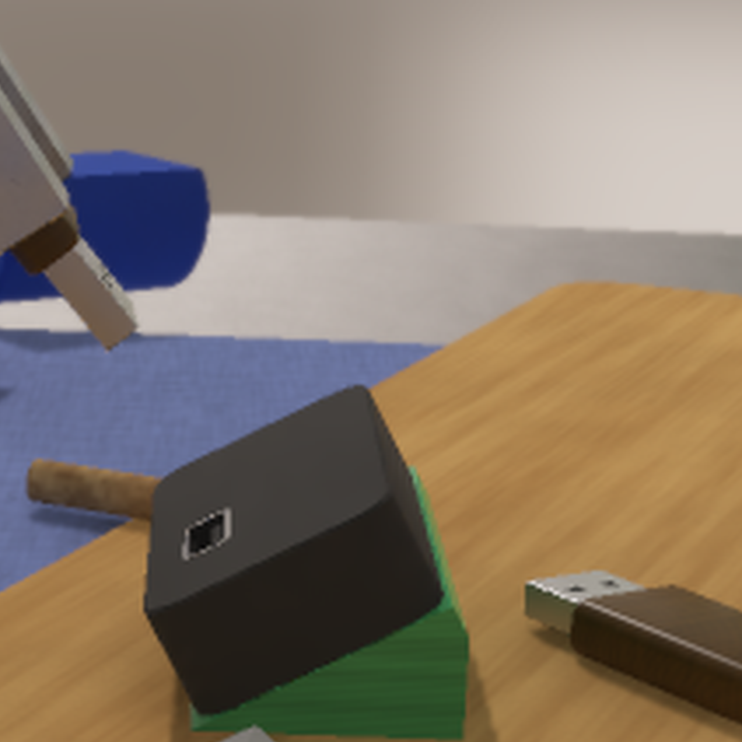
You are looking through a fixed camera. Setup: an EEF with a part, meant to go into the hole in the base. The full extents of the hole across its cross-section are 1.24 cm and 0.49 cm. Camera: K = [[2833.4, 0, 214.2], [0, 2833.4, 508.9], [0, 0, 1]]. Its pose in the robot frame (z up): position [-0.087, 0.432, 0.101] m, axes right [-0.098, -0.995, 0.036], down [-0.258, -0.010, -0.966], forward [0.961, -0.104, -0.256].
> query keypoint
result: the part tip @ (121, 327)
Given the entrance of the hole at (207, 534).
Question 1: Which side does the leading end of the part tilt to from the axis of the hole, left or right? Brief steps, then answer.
Leading end at (121, 327)
10 mm back along its center line: (65, 258)
If it were straight, that would be at (80, 248)
The difference has a component of 17.5 px left
At about 8.99 px/mm, that's 17.5 / 8.99 = 1.9 mm
Its rear end leans asin(1.9 / 10) = 11° that way, so its leading end points right
So: right
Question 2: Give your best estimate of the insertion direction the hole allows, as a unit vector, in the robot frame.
[-0.05, -0.48, -0.88]
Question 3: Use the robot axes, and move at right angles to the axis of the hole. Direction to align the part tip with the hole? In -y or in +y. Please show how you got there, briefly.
Move right ≈ -2.1 mm, along [0.03, -0.88, 0.47]
Move away from the camera ≈ 0.4 mm, along [1.00, 0.01, -0.06]
y: -2.1 × -0.88 + 0.4 × 0.01 = 1.9 mm
So: +y
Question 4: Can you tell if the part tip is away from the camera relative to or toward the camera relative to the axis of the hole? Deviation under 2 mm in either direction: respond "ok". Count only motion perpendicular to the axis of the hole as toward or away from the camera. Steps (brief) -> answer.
Leading end at (121, 327), hole at (207, 534)
Gap along the axis ≈ 25.8 mm
Pushed straight in, it lands at (223, 526)
Its miss has a component of 0.8 px toward the camera
Scale that way ≈ 2.06 px/mm
Offset = 0.8 / 2.06 = 0.4 mm
So: ok
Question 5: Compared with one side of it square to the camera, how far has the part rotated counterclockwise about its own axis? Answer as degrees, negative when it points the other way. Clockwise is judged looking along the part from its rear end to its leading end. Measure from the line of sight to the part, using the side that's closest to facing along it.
-7
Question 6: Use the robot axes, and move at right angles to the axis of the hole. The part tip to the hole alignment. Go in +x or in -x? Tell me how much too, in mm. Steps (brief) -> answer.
Move right ≈ -2.1 mm, along [0.03, -0.88, 0.47]
Move away from the camera ≈ 0.4 mm, along [1.00, 0.01, -0.06]
x: -2.1 × 0.03 + 0.4 × 1.0 = 0.3 mm
So: 0.3 mm +x
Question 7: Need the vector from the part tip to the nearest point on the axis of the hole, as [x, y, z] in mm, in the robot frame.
[0.3, 1.8, -1.0]
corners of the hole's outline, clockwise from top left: (188, 529), (225, 511), (226, 539), (187, 558)
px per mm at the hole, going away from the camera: 2.1
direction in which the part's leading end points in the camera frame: [0.60, 0.75, 0.29]
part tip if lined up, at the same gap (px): (104, 335)
